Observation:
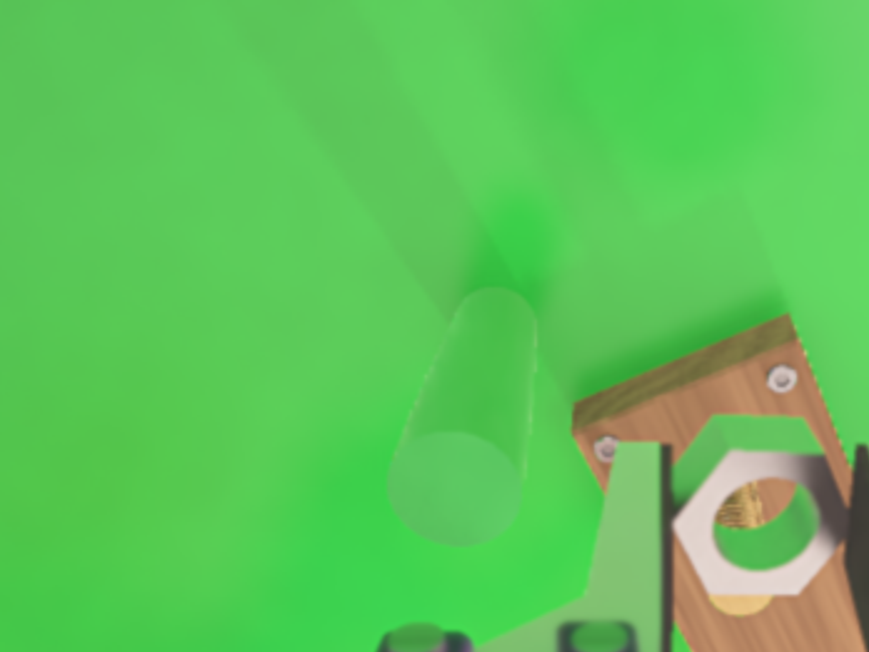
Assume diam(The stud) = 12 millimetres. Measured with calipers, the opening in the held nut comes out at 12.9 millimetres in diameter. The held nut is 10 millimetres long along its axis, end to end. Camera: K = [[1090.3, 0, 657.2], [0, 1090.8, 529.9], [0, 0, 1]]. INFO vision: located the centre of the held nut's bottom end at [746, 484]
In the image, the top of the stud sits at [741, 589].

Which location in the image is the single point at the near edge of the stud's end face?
[737, 562]

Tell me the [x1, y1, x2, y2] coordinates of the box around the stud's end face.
[708, 562, 775, 616]

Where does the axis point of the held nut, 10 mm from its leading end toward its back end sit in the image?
[765, 525]

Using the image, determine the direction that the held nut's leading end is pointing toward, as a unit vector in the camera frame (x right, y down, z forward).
[-0.15, -0.51, 0.85]

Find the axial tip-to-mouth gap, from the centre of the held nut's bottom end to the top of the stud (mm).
32.8

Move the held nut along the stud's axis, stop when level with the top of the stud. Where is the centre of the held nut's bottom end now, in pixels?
[726, 373]

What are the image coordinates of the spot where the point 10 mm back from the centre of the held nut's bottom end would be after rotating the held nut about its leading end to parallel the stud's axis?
[754, 528]

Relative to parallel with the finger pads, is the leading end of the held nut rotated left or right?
left

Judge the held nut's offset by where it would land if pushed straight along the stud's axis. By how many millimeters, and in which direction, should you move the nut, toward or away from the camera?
40.4 mm away from the camera

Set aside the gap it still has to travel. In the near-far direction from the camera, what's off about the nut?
It's too near the camera.

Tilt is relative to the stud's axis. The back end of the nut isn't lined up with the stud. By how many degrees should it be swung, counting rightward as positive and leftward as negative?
-7.1°

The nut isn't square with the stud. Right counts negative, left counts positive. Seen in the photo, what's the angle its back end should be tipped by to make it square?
7.1°
